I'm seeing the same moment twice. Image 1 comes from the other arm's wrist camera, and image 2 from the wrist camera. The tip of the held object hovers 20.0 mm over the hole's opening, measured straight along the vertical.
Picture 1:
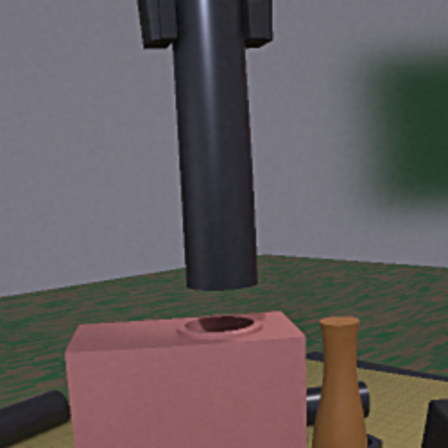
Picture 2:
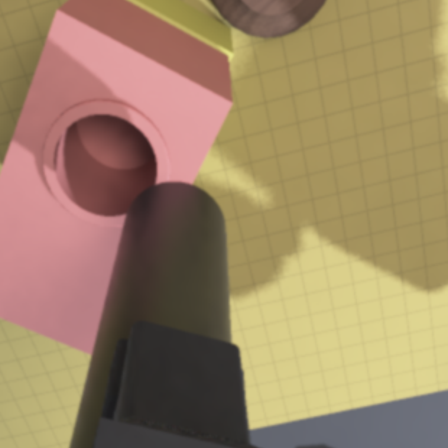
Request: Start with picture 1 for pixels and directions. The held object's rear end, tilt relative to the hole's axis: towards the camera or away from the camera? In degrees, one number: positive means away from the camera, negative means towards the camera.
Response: -0.2
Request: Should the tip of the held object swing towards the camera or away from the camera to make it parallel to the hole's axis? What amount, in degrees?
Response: Towards, 0.2 deg
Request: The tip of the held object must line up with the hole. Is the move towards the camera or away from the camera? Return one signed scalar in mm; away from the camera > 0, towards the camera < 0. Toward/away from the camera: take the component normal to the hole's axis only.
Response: 22.1
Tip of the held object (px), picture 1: (222, 284)
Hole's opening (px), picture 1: (219, 323)
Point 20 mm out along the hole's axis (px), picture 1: (217, 275)
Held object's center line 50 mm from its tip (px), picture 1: (215, 149)
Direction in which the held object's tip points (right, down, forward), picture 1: [0.06, 0.99, 0.09]
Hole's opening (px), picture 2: (105, 167)
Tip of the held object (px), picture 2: (175, 231)
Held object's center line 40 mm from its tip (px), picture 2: (168, 304)
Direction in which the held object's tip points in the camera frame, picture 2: [-0.01, -0.57, 0.82]
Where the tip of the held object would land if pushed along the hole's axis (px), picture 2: (178, 203)
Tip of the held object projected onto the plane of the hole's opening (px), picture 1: (224, 336)
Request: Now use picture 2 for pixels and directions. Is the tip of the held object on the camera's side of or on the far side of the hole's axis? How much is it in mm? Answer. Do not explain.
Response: Far side, 4.6 mm
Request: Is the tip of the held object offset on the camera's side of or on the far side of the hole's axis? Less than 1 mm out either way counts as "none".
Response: Far side
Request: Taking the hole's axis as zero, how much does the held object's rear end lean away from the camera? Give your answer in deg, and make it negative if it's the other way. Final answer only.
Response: -0.1
